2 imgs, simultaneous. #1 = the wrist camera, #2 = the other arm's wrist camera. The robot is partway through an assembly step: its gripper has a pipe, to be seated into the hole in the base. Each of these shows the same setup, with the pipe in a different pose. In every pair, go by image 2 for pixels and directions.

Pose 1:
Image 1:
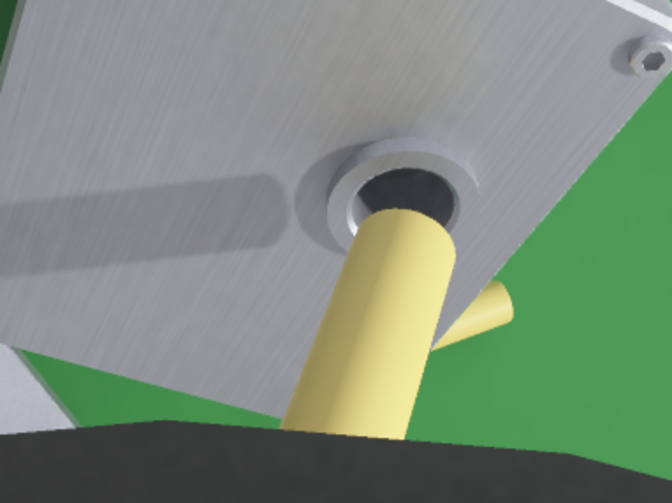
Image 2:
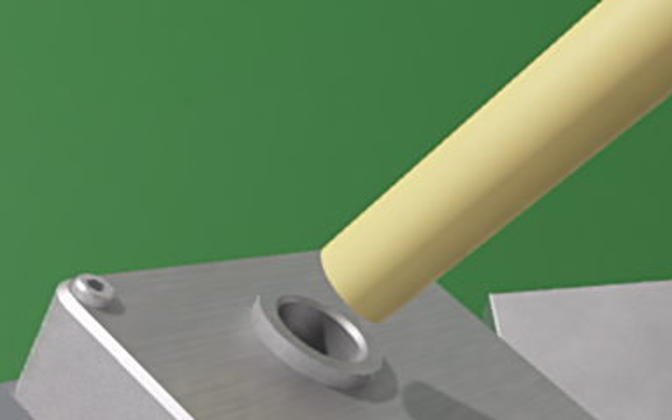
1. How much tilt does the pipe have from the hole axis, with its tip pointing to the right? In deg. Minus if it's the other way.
-17

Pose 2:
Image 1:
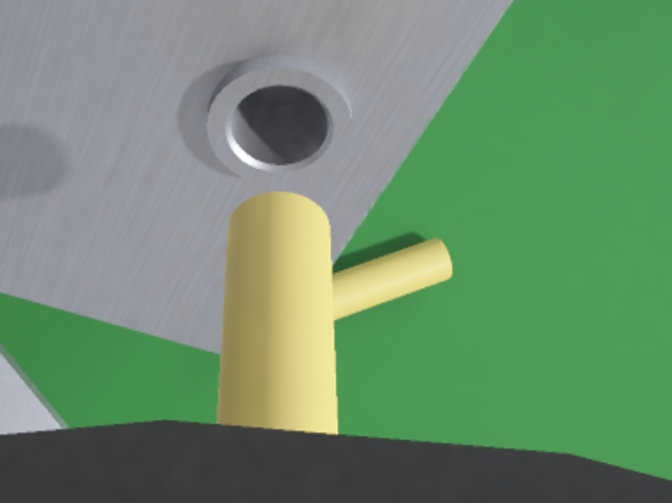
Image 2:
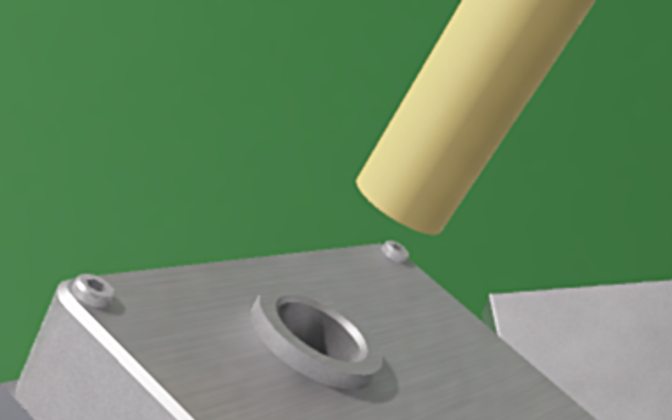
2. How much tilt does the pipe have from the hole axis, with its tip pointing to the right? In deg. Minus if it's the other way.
0

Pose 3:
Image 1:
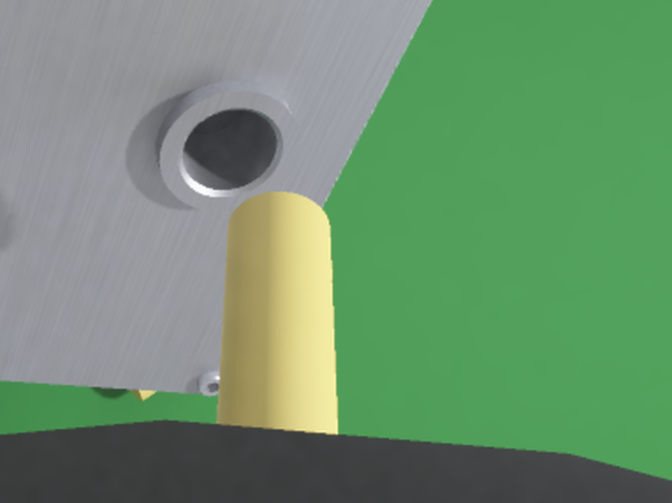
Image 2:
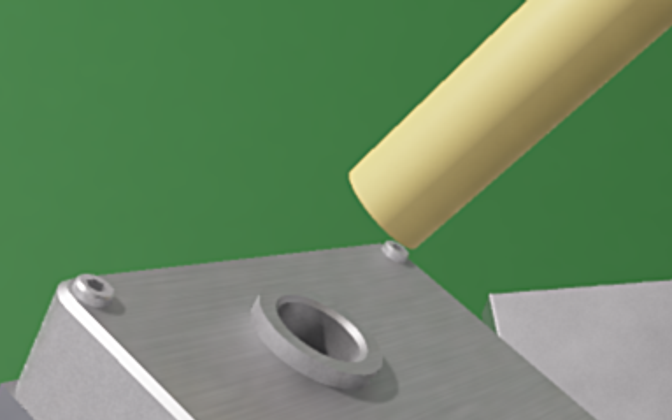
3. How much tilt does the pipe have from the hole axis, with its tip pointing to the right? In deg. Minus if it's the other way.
-16
